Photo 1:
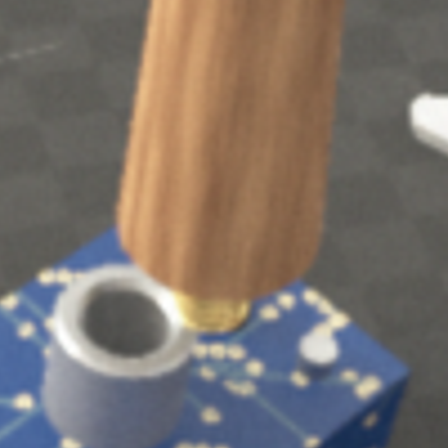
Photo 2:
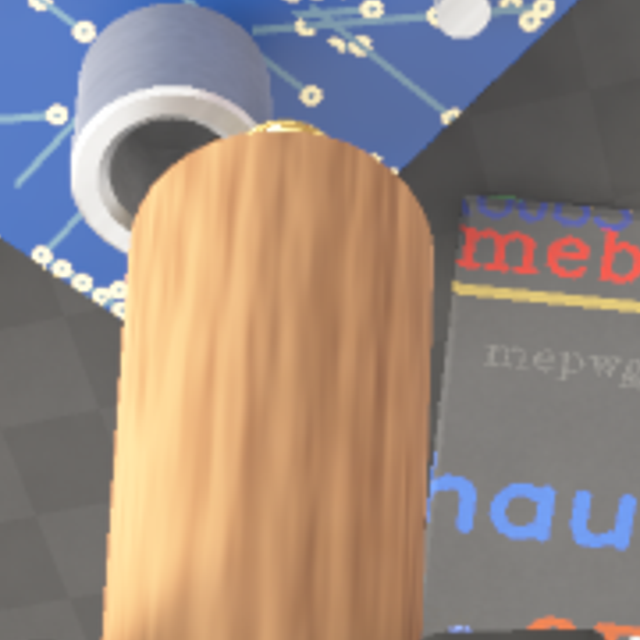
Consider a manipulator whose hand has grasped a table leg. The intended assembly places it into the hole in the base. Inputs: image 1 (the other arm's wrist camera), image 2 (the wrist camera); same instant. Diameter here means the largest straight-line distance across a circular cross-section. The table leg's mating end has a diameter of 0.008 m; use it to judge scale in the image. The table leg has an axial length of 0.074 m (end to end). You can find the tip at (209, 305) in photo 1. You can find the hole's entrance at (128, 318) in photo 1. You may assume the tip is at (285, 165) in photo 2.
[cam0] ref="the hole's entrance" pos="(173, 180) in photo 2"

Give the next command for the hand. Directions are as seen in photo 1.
Swing the table leg's rear end 3 degrees right, pivoting on its tip. Move the table leg 8 mm left and 3 mm toward the camera. Then guide it straight in.
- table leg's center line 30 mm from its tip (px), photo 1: (236, 98)
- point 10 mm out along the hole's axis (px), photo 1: (140, 253)
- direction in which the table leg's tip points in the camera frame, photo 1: [-0.10, 0.67, 0.74]
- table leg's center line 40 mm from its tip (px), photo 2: (266, 545)
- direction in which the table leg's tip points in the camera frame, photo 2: [0.05, -0.61, 0.79]
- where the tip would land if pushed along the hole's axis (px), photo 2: (284, 155)
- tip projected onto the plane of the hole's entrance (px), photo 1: (207, 313)
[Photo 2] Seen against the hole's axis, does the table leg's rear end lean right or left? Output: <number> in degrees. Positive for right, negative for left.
-3
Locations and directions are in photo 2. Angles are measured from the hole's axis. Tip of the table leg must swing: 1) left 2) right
1
